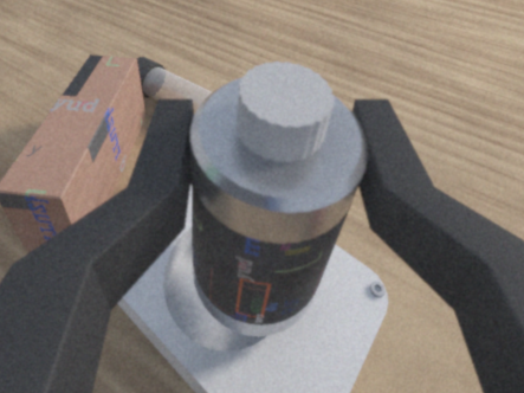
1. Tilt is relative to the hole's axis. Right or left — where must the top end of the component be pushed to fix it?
It must be pushed to the left.

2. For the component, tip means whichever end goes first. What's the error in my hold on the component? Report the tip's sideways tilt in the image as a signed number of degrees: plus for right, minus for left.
-3°

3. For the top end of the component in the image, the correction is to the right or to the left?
left

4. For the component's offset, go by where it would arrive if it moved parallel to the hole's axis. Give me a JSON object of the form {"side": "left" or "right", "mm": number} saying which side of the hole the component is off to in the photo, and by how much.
{"side": "right", "mm": 9.6}

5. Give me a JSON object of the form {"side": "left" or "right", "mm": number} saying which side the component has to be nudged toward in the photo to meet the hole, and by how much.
{"side": "left", "mm": 9.6}
